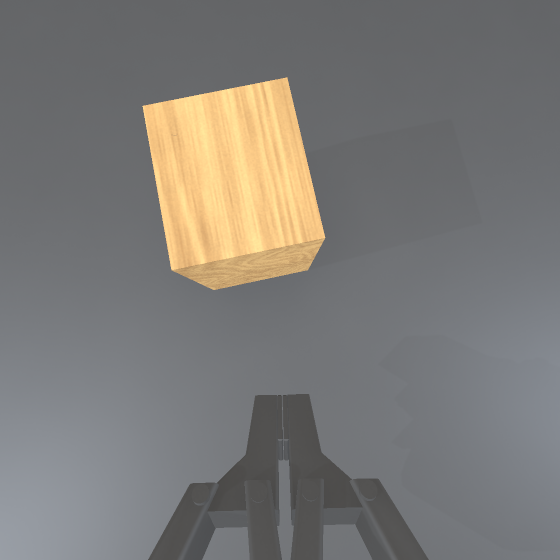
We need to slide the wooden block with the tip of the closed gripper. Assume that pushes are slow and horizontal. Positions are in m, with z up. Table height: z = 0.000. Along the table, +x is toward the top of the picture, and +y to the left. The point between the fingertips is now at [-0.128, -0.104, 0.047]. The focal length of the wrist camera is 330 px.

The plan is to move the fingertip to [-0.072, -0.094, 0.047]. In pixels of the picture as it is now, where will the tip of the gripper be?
[254, 246]

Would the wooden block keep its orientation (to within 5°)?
Yes
